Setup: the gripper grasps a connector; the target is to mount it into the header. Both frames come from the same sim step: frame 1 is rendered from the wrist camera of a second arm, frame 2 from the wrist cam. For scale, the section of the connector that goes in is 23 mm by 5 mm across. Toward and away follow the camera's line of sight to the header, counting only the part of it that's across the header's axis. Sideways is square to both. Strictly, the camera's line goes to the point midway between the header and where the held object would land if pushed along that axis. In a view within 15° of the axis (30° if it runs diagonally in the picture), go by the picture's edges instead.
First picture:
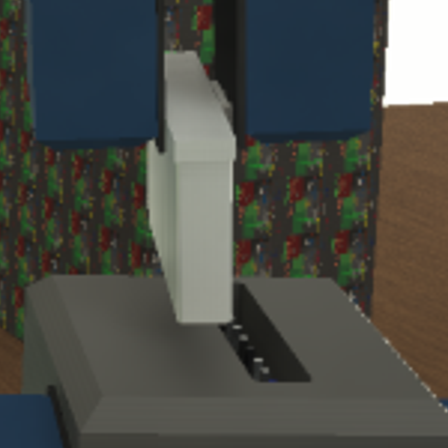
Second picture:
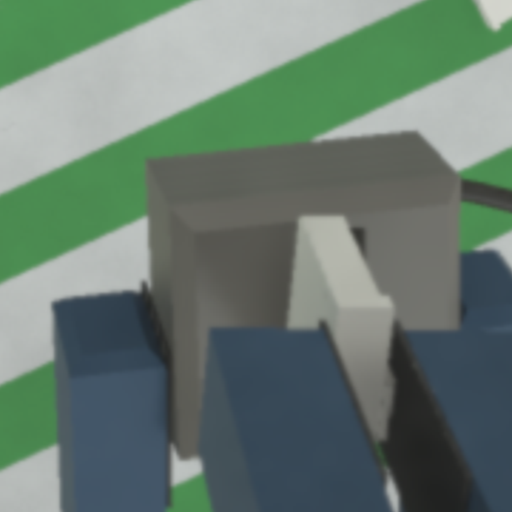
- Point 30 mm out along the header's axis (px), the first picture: (268, 30)
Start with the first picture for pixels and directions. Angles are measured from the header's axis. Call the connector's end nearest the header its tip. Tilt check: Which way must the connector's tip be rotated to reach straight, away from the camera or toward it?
The tip must be rotated 6° toward the camera.
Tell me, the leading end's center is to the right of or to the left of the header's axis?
Left
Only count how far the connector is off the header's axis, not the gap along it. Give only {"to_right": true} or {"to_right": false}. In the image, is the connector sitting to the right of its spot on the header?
{"to_right": false}
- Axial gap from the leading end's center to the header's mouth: 4.0 mm
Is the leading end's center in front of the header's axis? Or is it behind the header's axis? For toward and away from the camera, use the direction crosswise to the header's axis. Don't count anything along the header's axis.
Behind
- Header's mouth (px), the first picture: (248, 328)
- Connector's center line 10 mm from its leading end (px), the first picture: (186, 177)
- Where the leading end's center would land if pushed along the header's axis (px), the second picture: (300, 287)
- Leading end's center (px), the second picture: (311, 304)
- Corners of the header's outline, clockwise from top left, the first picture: (190, 281), (243, 282), (315, 382), (253, 381)
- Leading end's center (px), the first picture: (187, 269)
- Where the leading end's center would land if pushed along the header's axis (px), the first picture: (184, 307)
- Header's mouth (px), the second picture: (343, 321)
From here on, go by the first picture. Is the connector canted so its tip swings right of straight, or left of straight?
Right
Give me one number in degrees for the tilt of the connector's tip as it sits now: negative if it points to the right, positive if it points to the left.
-3°
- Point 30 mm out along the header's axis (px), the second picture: (444, 477)
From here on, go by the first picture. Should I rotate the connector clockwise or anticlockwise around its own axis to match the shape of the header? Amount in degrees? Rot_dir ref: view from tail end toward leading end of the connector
Anticlockwise, 5°
